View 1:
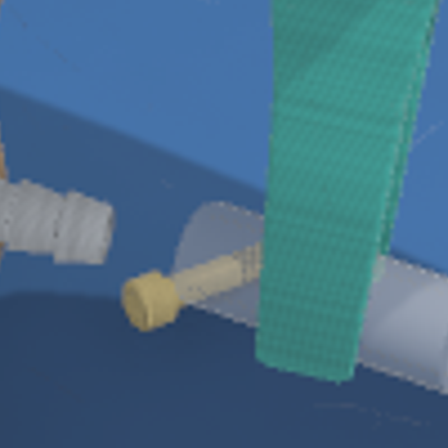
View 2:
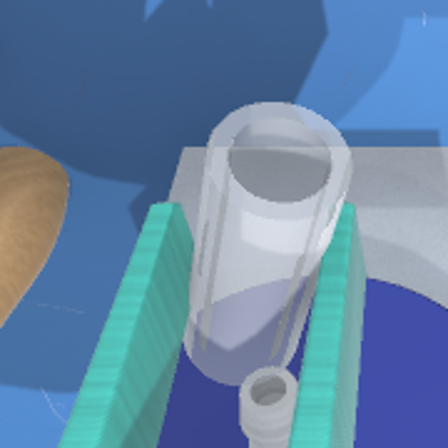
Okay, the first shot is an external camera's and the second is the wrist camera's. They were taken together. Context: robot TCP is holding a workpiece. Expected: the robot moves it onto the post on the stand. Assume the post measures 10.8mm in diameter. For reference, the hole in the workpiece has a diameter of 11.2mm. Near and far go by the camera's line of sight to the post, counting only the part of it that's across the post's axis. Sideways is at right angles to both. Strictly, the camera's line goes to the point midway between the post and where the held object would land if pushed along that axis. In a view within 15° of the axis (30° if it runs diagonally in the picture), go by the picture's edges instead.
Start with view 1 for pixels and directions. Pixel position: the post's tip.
(107, 235)
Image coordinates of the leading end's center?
(199, 250)
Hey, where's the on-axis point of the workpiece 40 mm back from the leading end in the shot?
(441, 333)
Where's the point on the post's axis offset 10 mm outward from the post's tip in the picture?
(173, 250)
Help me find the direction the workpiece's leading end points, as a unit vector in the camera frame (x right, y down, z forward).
[-0.83, -0.26, 0.50]
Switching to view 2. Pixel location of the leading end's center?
(241, 335)
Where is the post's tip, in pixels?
(268, 390)
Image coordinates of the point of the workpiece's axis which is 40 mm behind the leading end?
(276, 179)
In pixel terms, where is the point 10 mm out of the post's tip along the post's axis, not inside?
(256, 351)
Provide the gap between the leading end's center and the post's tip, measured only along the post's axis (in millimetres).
13.6 mm
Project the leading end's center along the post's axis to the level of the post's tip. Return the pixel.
(258, 388)
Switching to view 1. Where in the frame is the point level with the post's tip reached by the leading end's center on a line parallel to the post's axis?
(110, 230)
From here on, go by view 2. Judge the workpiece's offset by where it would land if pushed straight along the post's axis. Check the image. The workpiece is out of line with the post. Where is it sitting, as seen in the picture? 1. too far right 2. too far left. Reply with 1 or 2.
2
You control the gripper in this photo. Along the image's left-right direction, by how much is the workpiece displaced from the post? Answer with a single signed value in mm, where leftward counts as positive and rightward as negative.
+1.2 mm
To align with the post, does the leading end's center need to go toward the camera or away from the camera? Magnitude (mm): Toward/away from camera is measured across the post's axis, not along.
Toward, 0.8 mm
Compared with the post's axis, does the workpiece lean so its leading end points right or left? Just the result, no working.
Left
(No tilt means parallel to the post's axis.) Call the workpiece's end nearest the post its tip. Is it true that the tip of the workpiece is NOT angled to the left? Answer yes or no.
no
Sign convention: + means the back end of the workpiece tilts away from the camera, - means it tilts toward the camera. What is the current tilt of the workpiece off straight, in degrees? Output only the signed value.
-15
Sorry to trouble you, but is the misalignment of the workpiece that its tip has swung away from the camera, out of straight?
Yes
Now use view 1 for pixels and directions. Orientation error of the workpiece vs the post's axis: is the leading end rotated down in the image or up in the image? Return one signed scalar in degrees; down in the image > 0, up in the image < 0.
-6
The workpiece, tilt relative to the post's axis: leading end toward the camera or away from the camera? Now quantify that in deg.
Away, 19°
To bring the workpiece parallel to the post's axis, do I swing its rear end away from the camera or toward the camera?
Away
